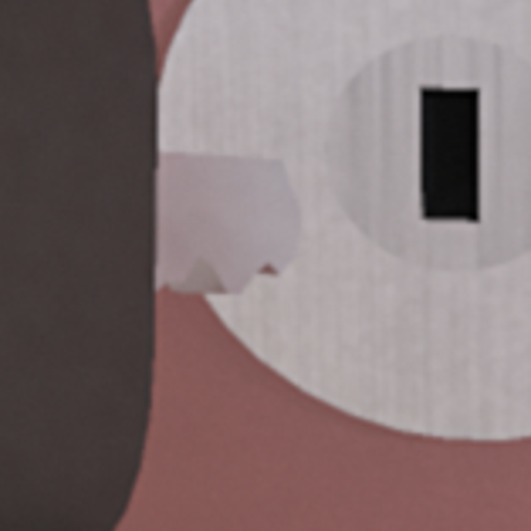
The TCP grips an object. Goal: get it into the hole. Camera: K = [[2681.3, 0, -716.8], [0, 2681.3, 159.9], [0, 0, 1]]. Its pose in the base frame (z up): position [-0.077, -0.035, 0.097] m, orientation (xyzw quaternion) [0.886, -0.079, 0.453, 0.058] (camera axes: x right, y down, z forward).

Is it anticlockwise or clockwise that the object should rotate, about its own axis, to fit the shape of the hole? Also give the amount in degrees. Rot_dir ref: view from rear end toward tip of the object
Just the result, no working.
Clockwise, 1.2°

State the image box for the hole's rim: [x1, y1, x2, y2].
[418, 86, 481, 222]

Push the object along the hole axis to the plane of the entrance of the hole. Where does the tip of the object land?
[396, 139]

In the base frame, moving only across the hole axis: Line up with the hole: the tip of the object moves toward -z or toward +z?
+z

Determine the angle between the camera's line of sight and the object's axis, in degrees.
16.1°

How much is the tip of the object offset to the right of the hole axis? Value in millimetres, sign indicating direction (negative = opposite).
-2.7

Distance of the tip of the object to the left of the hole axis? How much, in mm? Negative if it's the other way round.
2.7

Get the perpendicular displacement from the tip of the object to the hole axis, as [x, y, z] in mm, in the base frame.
[0.0, -0.7, 2.6]

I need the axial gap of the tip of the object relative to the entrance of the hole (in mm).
22.7 mm

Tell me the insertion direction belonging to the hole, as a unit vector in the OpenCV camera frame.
[0.58, -0.19, 0.79]

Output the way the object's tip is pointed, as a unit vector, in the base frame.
[0.98, -0.21, 0.01]

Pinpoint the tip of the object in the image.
[273, 231]

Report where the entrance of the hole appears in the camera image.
[449, 154]

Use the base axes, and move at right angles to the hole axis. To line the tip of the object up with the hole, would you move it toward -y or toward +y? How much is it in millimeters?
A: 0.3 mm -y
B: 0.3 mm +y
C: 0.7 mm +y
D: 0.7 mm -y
D

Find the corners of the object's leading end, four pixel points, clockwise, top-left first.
[248, 209], [300, 210], [299, 253], [247, 251]

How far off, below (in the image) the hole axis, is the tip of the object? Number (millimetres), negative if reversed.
-0.5

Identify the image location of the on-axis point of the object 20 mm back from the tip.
[126, 232]

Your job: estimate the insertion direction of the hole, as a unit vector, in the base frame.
[1.00, 0.00, 0.00]

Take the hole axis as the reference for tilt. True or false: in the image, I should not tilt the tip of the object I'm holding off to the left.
False

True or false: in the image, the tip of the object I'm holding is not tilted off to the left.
True

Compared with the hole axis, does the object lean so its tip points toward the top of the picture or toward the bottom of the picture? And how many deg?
Down, 12.0°

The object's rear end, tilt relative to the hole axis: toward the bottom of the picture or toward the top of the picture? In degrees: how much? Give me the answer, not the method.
Up, 12.0°
